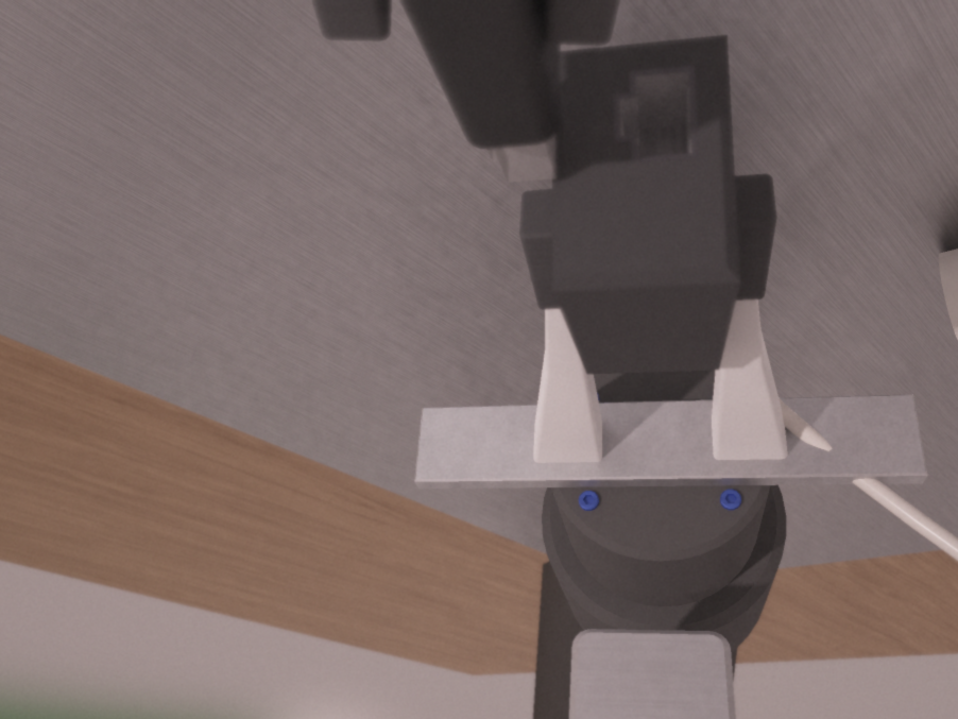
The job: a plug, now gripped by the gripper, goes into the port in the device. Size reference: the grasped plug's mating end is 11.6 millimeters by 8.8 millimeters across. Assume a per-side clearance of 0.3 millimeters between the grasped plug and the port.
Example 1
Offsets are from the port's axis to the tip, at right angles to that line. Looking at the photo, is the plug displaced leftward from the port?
Yes
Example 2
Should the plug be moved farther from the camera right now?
Yes
